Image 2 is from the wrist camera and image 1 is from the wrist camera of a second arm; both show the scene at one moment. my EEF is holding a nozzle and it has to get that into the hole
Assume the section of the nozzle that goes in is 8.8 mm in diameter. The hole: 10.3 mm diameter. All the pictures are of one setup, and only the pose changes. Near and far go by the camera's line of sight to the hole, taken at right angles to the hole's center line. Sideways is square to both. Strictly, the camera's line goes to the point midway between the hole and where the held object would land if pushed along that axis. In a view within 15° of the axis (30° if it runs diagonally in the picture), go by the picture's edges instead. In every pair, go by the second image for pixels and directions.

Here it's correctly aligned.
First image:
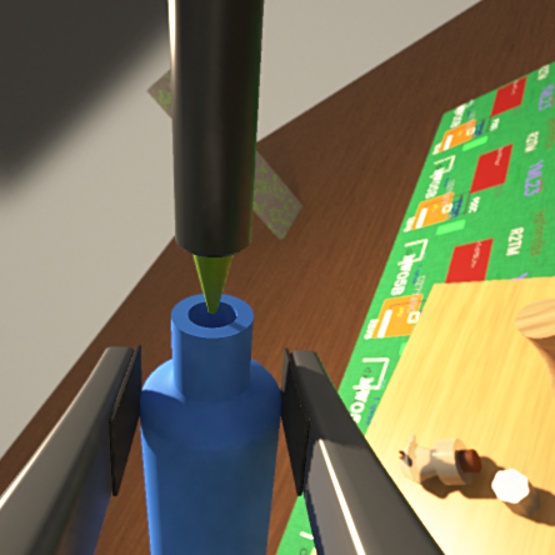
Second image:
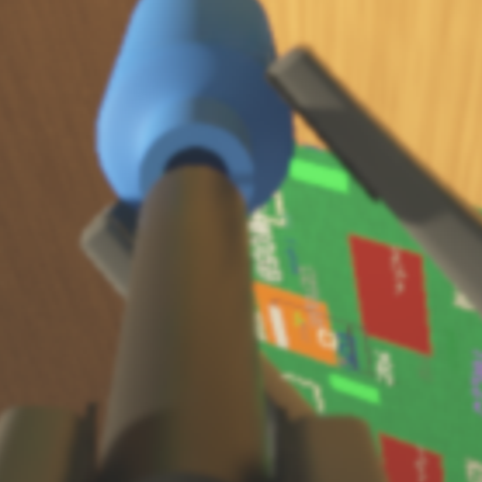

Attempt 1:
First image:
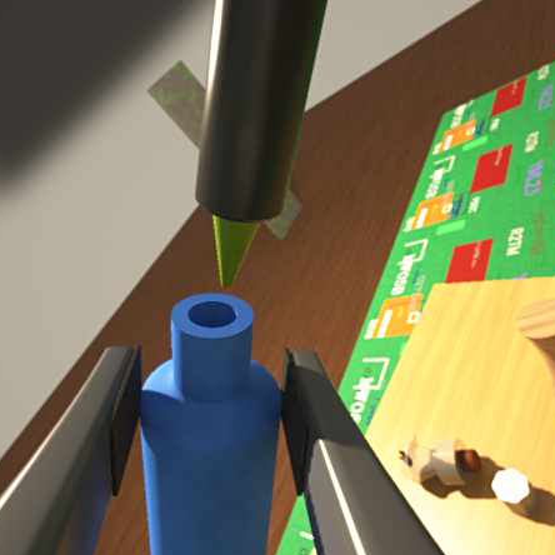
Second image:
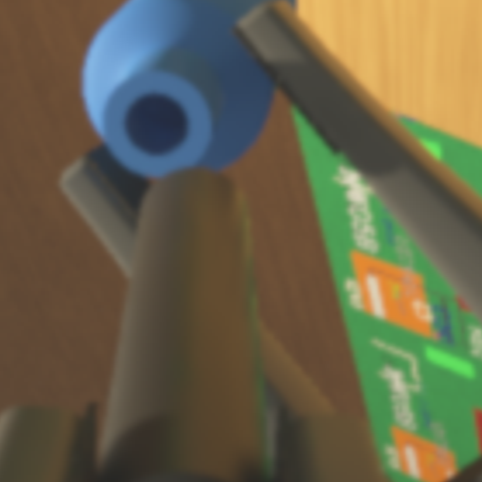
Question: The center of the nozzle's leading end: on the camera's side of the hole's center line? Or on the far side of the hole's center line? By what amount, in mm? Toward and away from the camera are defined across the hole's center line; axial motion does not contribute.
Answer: 1 mm to the far side
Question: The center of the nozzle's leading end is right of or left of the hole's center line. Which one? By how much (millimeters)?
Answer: 9 mm right
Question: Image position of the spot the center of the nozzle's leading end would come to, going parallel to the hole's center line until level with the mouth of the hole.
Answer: (206, 156)
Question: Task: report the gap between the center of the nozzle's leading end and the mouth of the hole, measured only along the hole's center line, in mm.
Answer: 12

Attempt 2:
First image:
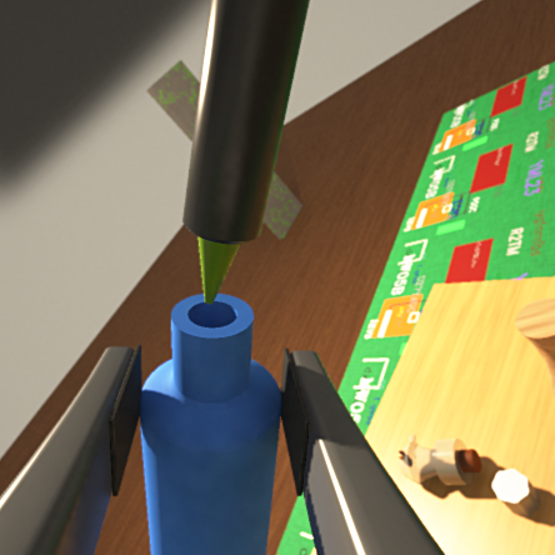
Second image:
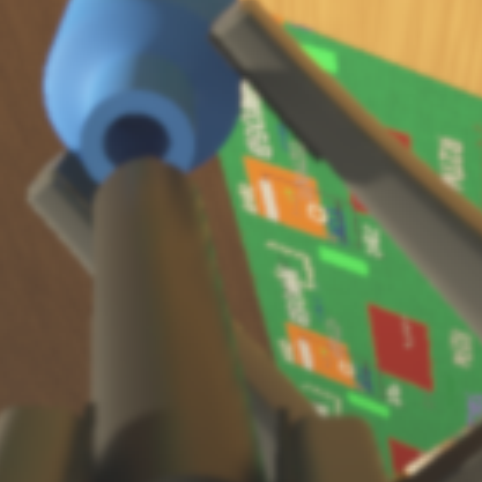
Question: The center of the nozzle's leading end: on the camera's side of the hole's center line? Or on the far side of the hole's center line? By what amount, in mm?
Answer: 2 mm to the far side
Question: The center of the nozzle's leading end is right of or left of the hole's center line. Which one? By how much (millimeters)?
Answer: 2 mm right
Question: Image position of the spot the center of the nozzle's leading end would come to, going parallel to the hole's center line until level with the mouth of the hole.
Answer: (145, 159)
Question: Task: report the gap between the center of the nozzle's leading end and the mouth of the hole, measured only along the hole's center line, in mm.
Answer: 4

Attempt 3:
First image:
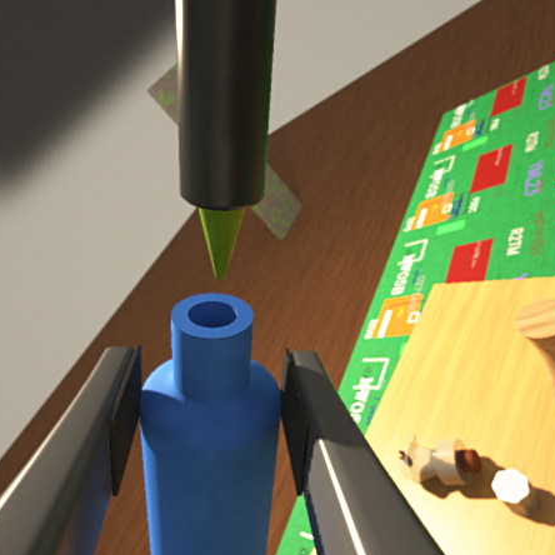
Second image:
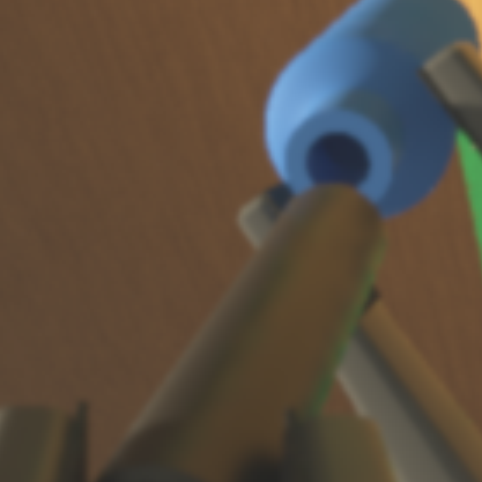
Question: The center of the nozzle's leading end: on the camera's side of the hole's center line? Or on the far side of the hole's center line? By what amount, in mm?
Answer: 0 mm
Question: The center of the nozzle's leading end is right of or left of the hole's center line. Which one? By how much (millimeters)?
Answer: 5 mm right
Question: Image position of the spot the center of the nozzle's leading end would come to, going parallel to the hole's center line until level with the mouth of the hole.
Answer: (363, 179)
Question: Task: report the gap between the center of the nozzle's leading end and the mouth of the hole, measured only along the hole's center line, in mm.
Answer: 11

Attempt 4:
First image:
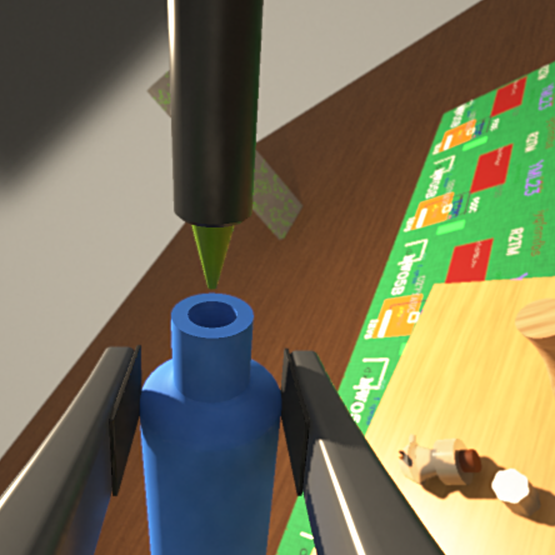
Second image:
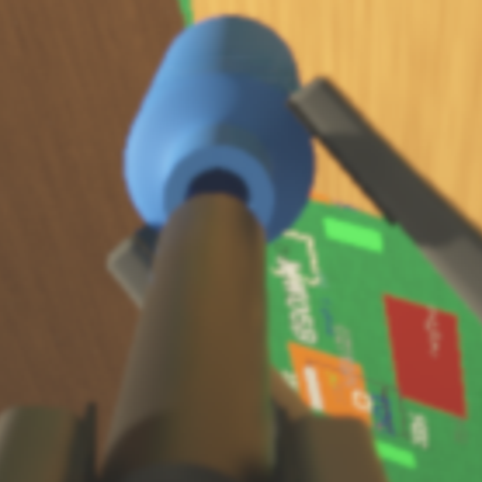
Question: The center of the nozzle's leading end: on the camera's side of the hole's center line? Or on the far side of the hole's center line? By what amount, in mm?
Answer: 0 mm
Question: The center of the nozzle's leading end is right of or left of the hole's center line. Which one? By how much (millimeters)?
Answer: 0 mm
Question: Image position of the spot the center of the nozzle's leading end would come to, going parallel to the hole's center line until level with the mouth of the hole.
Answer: (218, 200)
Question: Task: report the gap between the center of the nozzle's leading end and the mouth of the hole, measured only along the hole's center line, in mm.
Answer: 6
